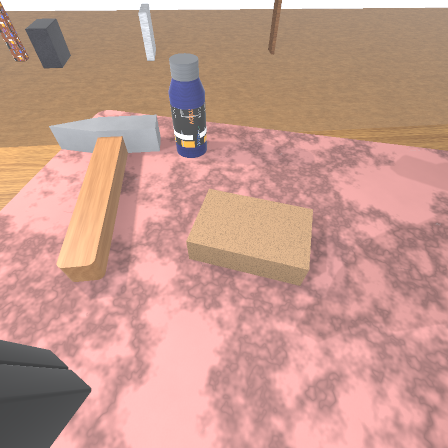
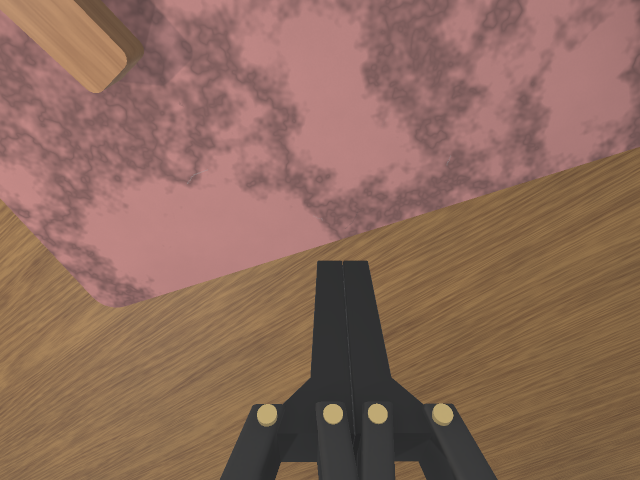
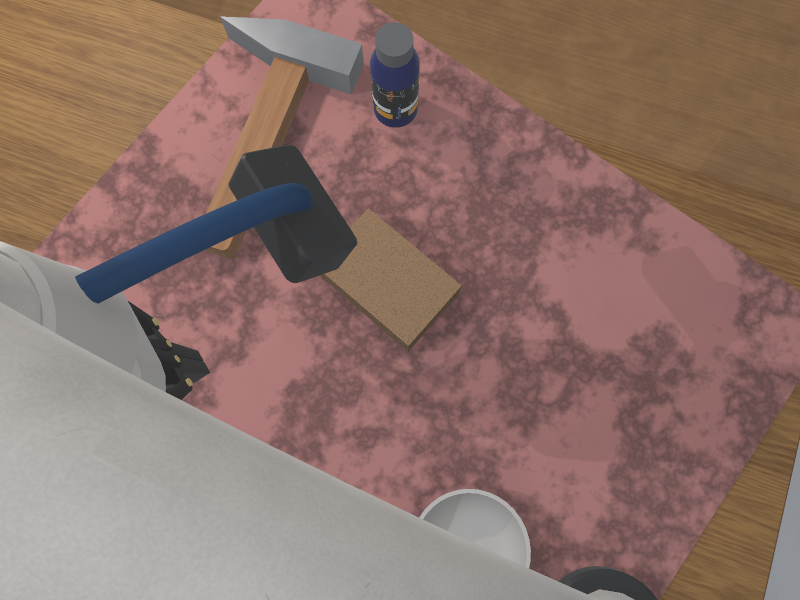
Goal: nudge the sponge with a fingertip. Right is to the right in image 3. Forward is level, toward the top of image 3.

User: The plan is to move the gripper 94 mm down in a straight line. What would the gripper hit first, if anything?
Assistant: Nothing
